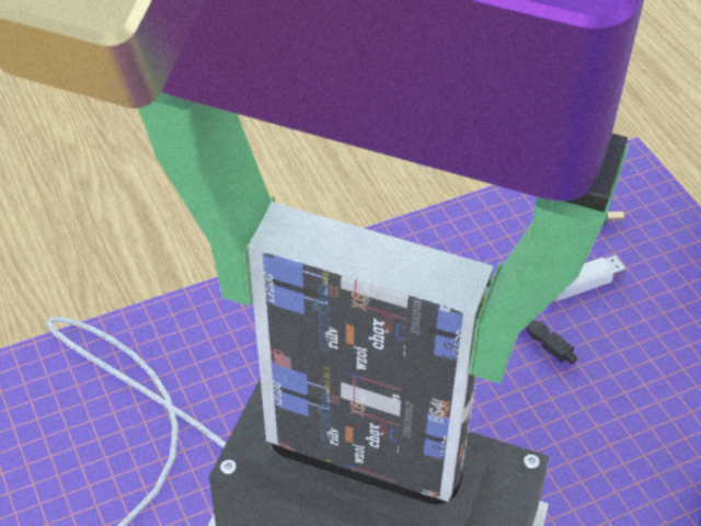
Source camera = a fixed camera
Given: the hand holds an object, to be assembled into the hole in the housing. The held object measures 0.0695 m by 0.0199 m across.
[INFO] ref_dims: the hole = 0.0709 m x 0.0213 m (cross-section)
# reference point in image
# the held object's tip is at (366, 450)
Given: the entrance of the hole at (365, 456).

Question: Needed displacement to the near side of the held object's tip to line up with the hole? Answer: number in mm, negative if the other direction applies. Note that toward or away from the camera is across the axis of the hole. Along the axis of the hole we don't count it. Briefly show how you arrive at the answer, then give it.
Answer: Tip at (366, 450), hole at (365, 456)
Gap along the axis ≈ 3.3 mm
Pushed straight in, it lands at (366, 455)
Its miss has a component of 0.9 px to the far side
Scale that way ≈ 2.36 px/mm
Offset = 0.9 / 2.36 = 0.4 mm
Answer: +0.4

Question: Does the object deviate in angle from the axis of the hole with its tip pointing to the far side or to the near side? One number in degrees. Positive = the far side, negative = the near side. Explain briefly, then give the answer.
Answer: If it were straight, the object would be seen about 34° from end-on
It's seen about 29° from end-on
Its rear end leans 34 - 29 = 5° to the near side, so its tip points to the far side
Answer: +5

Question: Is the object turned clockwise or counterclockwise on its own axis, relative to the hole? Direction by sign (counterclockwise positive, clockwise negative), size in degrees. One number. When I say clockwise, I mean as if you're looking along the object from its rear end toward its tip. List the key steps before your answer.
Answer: Across its tip, its midline runs from (277, 421) to (457, 480)
Matched to the hole, that would run from (277, 421) to (457, 480)
So it's rolled about 0°
Answer: 0

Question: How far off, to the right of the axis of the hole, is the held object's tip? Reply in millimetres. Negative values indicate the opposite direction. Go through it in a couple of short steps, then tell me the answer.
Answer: Tip at (366, 450), hole at (365, 456)
Gap along the axis ≈ 3.3 mm
Pushed straight in, it lands at (366, 455)
Its miss has a component of 0.4 px right
Scale that way ≈ 2.79 px/mm
Offset = 0.4 / 2.79 = 0.1 mm
Answer: +0.1
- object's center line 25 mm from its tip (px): (367, 414)
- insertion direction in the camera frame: [-0.01, 0.67, 0.74]
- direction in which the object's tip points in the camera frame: [0.00, 0.61, 0.79]
